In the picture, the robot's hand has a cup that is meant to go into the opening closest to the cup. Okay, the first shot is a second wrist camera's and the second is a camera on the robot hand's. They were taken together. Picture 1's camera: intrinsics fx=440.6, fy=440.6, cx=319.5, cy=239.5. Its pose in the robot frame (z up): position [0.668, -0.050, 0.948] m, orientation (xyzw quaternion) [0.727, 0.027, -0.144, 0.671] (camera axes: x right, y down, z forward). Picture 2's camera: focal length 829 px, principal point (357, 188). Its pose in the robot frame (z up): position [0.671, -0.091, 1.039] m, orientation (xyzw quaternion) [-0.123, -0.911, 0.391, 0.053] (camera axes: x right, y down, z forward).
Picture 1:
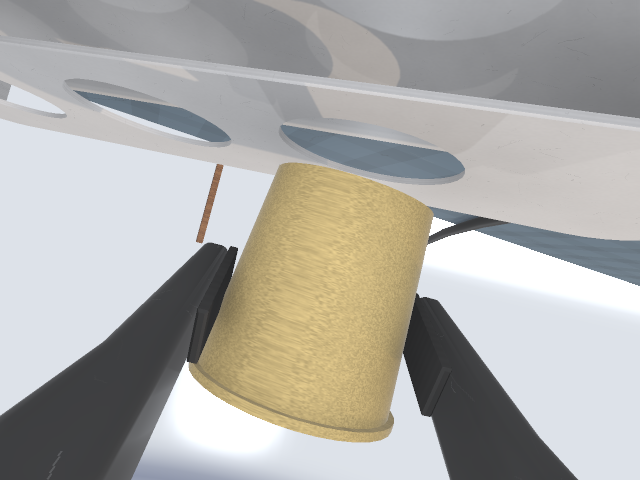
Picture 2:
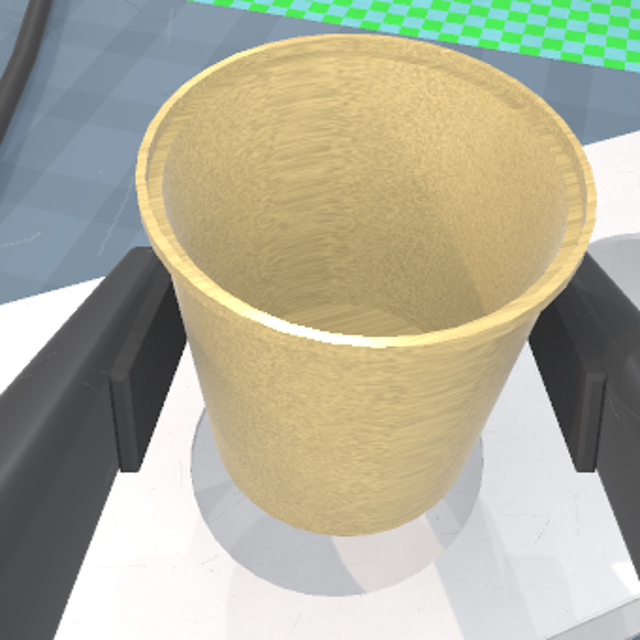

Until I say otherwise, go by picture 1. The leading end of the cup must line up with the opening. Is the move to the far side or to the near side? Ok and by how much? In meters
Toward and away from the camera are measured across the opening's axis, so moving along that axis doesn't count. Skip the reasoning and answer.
near side, 0.001 m

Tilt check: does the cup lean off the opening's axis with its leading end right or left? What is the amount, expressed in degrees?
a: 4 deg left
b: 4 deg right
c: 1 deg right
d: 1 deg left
b

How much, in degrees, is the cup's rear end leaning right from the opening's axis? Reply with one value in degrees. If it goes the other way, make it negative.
-4

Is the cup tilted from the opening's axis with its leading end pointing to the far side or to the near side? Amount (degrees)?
far side, 1 deg
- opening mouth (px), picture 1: (369, 156)
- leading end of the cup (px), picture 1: (354, 193)
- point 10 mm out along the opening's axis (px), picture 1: (359, 195)
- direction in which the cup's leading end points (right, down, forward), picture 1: [0.31, -0.95, 0.06]
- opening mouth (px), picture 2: (337, 444)
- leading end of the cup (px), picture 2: (343, 406)
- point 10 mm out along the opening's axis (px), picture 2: (336, 410)
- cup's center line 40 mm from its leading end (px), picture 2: (362, 222)
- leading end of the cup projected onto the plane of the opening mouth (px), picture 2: (344, 440)
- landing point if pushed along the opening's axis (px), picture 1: (364, 155)
